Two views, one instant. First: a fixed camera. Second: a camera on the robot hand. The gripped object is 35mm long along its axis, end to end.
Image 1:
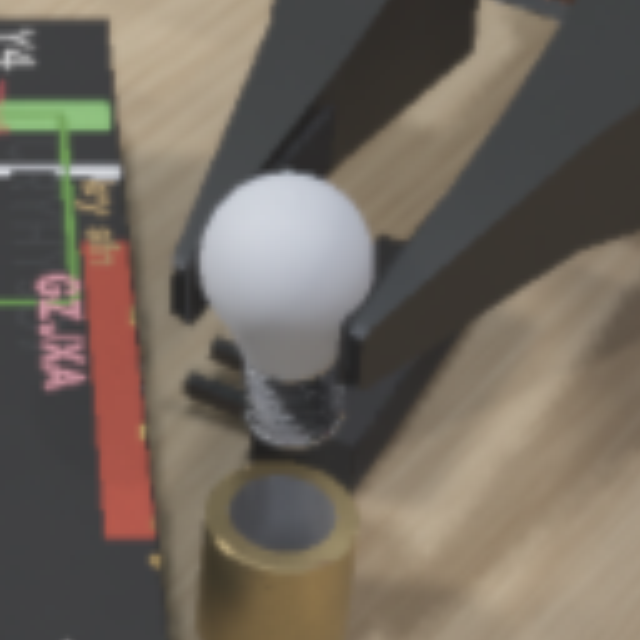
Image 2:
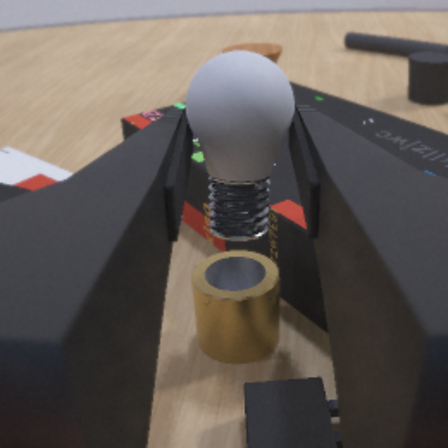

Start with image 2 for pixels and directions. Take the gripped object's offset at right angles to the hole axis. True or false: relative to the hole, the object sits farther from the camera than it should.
False
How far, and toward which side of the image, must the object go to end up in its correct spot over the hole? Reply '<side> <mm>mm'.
left 1.3mm
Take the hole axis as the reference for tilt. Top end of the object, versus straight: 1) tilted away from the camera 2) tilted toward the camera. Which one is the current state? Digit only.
1
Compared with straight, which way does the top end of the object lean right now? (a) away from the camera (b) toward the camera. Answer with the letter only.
a
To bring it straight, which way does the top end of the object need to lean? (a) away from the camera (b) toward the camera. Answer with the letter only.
b
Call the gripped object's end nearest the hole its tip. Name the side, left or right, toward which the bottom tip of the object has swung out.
left
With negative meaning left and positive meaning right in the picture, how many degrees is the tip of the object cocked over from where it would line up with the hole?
-4°
